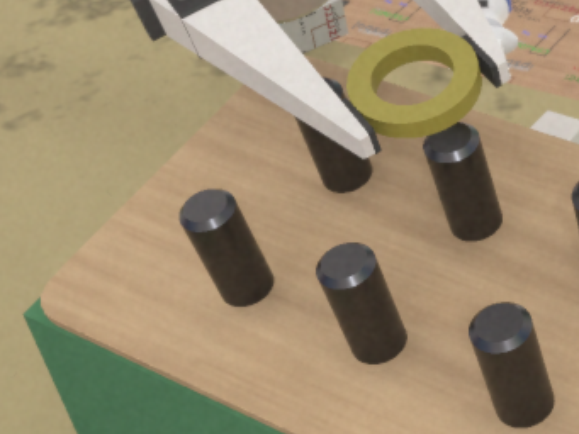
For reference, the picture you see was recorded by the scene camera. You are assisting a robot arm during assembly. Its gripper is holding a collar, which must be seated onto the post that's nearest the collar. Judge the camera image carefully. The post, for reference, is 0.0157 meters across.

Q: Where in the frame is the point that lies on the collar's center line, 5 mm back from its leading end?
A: (413, 77)
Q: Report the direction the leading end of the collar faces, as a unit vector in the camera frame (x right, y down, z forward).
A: [0.11, 0.58, 0.81]
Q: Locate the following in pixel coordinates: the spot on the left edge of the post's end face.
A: (428, 143)
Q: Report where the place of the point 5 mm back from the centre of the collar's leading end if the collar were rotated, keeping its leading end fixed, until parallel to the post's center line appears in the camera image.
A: (412, 76)
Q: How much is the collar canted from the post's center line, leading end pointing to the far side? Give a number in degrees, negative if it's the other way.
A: 3
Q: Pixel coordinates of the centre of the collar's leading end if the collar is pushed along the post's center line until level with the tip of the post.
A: (426, 118)
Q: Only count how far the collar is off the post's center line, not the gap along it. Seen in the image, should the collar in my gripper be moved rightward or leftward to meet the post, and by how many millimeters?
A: Rightward, 4.5 mm
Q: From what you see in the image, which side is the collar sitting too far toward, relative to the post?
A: The left
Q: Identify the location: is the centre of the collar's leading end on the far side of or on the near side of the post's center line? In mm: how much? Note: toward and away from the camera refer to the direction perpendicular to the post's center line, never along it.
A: far side, 9.9 mm
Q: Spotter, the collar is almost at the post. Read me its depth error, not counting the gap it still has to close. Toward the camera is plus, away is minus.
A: -9.9 mm
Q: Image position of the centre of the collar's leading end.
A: (417, 90)
